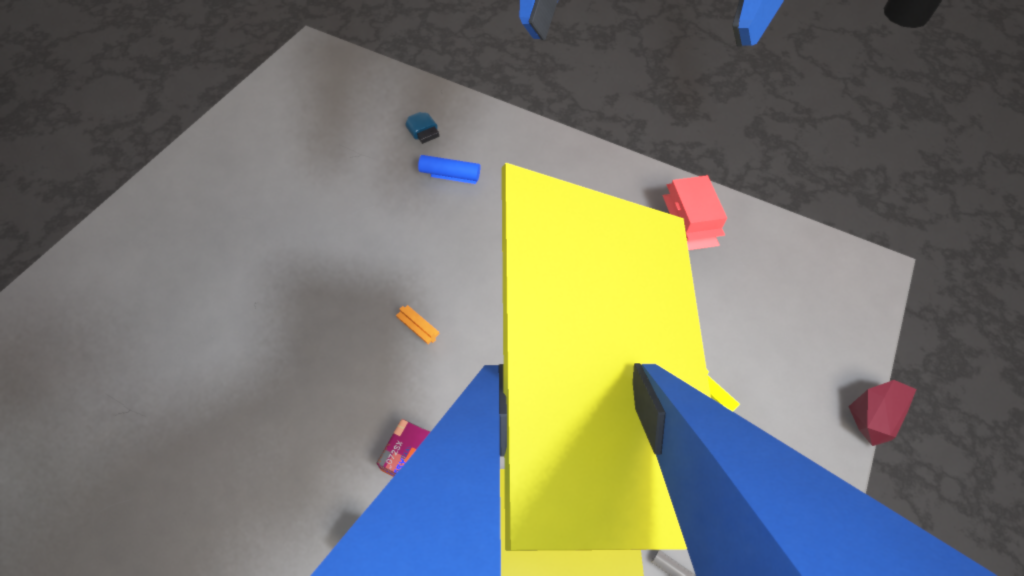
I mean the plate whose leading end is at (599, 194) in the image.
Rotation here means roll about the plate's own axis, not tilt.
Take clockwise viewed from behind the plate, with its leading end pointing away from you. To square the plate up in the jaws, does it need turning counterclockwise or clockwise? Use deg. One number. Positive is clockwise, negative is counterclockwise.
-27.4
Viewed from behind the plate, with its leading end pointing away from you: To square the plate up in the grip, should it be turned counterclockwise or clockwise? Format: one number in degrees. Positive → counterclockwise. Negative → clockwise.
27.4
